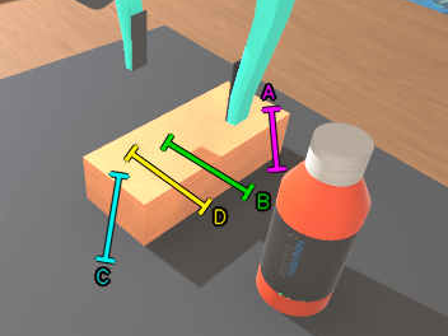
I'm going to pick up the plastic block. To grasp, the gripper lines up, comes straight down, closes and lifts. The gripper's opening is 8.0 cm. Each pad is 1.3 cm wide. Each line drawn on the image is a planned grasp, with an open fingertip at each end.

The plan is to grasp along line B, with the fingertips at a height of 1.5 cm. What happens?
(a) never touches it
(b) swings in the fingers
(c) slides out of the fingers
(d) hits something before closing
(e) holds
d
